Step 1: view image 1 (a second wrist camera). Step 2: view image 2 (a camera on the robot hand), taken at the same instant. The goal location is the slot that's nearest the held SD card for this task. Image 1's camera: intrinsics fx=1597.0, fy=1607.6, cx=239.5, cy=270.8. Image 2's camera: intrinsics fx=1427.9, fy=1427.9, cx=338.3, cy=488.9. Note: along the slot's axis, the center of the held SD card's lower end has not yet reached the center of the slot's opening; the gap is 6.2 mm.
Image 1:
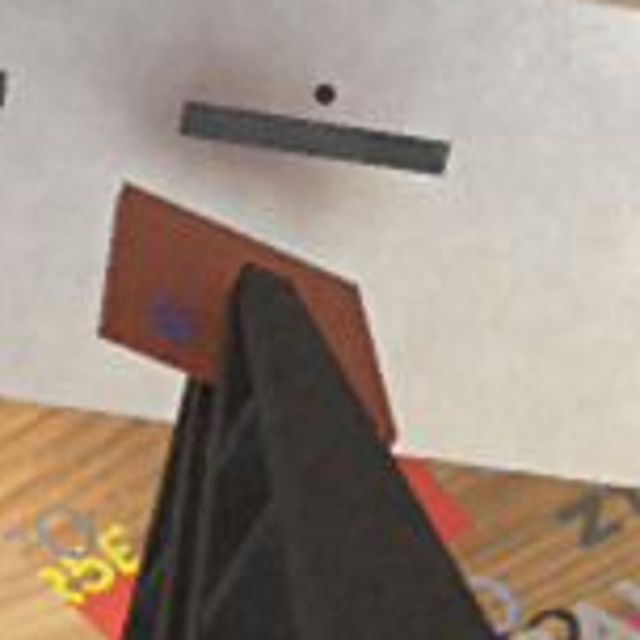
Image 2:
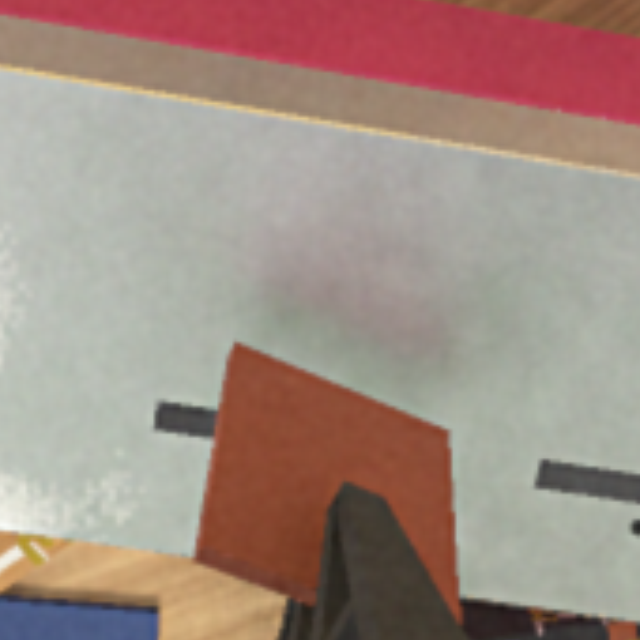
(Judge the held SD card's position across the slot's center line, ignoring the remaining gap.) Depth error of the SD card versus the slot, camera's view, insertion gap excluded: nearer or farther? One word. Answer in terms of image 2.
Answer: nearer
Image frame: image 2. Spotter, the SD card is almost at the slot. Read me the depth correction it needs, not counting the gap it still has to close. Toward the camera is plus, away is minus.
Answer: -8.0 mm
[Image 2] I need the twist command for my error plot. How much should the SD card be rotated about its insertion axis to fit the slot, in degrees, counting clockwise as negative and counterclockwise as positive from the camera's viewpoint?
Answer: 16°
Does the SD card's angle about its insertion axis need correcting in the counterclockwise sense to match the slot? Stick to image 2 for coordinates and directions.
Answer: Yes.
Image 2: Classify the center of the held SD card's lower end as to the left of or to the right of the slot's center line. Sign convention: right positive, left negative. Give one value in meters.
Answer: +0.0068
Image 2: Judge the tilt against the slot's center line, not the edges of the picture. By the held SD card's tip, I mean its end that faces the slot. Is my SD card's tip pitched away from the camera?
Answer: No.
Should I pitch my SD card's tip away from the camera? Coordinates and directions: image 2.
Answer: Yes.
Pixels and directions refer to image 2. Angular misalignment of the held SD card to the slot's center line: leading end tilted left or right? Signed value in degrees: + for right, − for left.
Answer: +1
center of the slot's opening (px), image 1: (315, 138)
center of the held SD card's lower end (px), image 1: (238, 242)
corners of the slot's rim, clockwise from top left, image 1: (184, 99), (452, 142), (443, 177), (178, 135)
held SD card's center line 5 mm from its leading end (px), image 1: (239, 261)
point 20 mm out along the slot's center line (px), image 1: (325, 238)
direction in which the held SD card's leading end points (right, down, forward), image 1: [-0.03, -0.35, 0.93]
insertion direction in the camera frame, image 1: [0.00, -0.48, 0.87]
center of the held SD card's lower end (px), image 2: (340, 393)
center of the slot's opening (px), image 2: (272, 433)
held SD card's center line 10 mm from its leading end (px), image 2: (337, 450)
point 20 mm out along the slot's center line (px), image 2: (264, 527)
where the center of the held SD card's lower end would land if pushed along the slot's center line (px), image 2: (340, 368)
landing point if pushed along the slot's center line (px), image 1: (238, 211)
